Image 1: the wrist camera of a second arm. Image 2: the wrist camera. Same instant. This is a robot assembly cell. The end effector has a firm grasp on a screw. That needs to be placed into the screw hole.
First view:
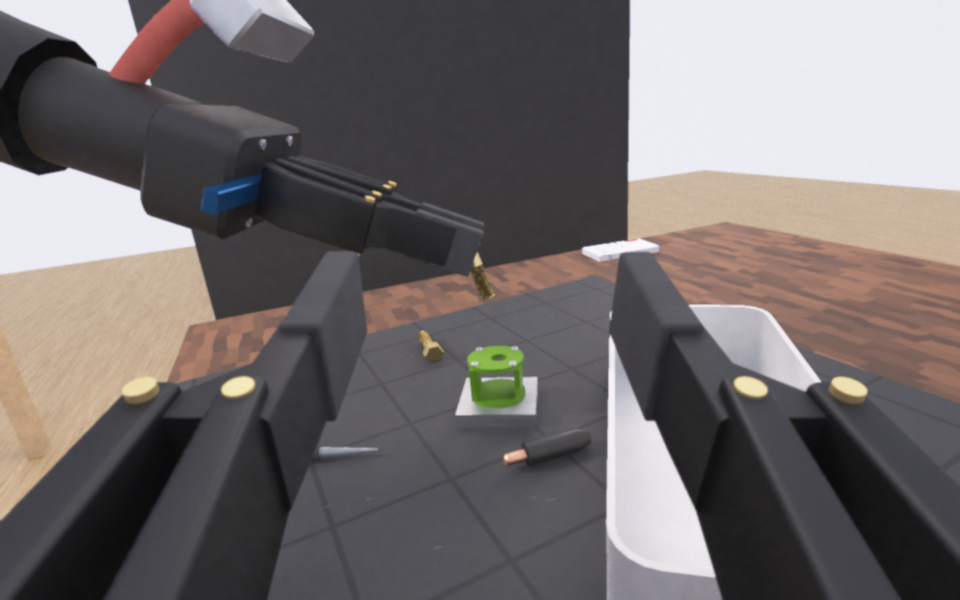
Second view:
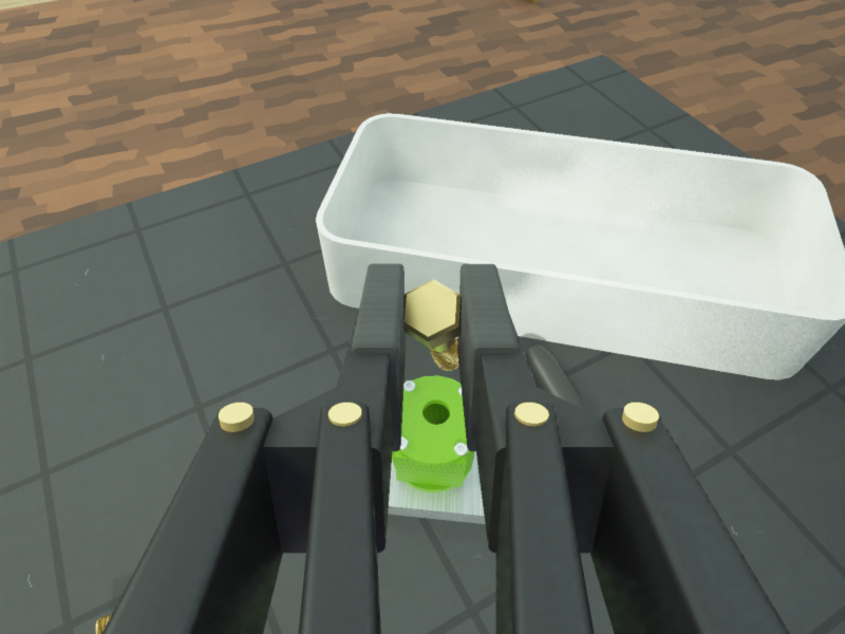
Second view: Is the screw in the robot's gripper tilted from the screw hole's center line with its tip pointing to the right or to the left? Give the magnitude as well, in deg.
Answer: right, 7°

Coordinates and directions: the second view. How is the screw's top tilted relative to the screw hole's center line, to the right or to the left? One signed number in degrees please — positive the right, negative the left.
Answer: -7

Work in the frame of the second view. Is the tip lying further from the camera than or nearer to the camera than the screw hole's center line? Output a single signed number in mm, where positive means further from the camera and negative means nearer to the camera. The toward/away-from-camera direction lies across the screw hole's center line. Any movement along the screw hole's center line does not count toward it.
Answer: -3

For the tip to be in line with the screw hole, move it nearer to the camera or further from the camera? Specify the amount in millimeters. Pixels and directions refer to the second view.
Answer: further, 3 mm

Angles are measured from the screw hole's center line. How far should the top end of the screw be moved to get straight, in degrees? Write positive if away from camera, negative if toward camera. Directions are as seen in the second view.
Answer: +18°

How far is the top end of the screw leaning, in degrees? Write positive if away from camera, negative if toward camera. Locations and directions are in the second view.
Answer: -18°
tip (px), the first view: (488, 297)
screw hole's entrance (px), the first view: (498, 357)
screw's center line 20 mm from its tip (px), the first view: (474, 263)
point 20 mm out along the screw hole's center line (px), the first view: (496, 325)
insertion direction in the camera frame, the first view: [0.08, 0.94, 0.34]
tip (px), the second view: (448, 357)
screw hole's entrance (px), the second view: (436, 412)
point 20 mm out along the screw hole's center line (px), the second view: (437, 380)
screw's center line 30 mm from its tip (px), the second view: (434, 320)
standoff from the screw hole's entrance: 37 mm
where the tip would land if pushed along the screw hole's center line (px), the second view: (444, 420)
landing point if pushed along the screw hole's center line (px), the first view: (493, 360)

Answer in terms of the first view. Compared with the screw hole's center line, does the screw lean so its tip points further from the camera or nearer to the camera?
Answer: nearer

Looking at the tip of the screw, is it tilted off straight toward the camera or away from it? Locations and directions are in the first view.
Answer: Toward
